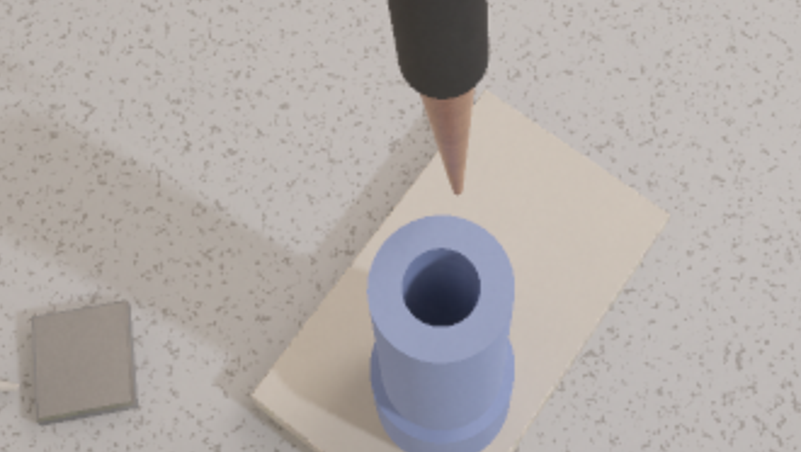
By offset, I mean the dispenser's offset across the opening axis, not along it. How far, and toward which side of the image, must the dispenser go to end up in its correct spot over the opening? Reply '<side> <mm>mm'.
left 2mm
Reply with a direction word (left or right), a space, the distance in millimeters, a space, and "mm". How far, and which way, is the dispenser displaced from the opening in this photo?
right 2 mm
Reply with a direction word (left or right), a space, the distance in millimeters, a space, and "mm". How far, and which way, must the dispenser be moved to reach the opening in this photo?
left 2 mm
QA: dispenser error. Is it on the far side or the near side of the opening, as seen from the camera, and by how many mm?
Far side, 14 mm
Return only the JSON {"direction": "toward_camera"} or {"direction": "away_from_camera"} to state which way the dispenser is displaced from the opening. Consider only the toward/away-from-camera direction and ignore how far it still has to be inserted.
{"direction": "away_from_camera"}
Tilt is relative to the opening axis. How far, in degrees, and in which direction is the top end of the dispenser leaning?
2° to the left
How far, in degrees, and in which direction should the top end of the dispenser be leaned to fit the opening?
2° to the right
